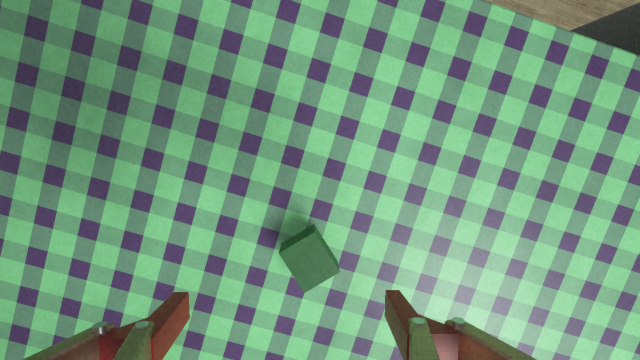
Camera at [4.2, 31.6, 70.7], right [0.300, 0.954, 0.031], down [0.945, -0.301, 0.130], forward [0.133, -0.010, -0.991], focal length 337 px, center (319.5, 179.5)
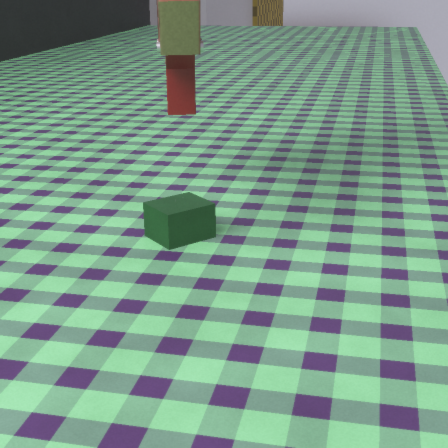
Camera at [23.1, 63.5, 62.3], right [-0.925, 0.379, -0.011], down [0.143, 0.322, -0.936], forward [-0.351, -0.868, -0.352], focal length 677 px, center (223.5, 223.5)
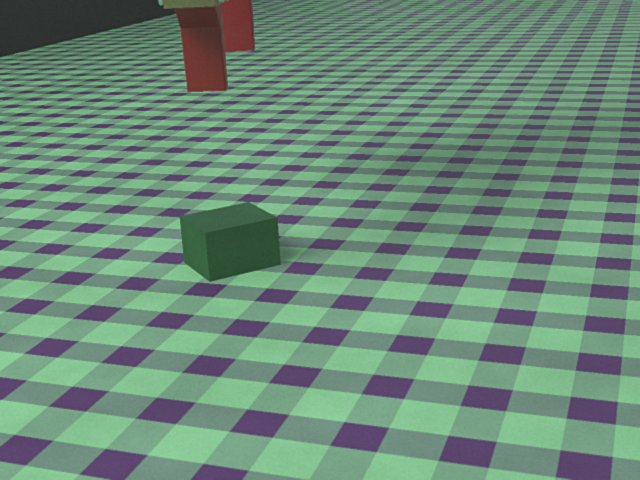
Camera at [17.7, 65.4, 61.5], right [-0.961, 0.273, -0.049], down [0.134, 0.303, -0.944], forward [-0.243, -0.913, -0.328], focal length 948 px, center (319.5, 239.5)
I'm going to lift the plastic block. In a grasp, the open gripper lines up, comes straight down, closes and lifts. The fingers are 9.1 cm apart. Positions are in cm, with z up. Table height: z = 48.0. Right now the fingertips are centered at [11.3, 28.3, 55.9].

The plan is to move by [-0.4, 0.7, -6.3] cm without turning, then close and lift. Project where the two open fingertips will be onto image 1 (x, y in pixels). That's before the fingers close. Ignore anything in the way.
[232, 248] and [372, 247]

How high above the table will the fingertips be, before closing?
1.6 cm

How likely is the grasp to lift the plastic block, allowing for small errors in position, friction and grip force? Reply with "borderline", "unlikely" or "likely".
likely

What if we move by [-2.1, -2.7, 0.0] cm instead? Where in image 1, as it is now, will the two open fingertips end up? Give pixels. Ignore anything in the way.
[115, 282] and [315, 280]

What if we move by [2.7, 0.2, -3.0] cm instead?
[227, 320] and [389, 318]

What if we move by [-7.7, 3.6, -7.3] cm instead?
[240, 126] and [380, 127]

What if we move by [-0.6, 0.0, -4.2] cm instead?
[211, 259] and [366, 258]

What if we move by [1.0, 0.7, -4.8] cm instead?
[233, 277] and [382, 276]

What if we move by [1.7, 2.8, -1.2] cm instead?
[262, 308] and [441, 306]

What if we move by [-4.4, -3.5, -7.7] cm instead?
[157, 205] and [292, 205]
